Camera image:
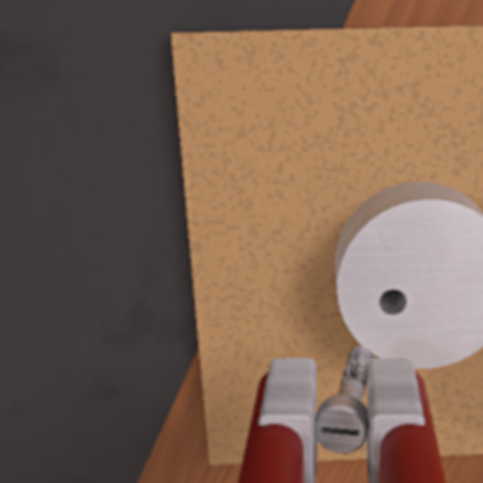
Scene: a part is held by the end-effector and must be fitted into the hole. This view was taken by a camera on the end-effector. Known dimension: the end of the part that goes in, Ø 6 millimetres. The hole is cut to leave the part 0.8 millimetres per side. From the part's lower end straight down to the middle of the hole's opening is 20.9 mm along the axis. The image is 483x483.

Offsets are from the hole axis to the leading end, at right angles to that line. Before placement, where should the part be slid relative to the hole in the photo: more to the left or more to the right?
It should be slid more to the right.

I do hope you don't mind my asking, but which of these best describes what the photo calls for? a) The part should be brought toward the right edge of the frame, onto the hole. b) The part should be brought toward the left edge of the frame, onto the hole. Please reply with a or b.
a

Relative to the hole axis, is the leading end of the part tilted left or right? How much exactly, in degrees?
10.9° right

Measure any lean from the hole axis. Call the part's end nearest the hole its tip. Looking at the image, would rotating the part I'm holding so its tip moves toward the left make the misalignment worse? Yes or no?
No

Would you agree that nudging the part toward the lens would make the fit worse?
No

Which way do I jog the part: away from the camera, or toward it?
toward

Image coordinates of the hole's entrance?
(393, 302)

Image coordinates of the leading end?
(361, 356)

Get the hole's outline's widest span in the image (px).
28

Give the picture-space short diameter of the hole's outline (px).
26

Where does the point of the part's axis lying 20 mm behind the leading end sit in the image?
(350, 395)

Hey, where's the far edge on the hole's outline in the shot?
(395, 314)

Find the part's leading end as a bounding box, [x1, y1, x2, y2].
[350, 345, 373, 366]

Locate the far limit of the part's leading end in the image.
(363, 366)

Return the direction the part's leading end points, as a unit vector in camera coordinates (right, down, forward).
[0.15, -0.36, 0.92]

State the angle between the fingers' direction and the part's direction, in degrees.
8.7

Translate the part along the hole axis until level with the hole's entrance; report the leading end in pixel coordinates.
(357, 324)

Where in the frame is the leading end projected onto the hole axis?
(401, 331)
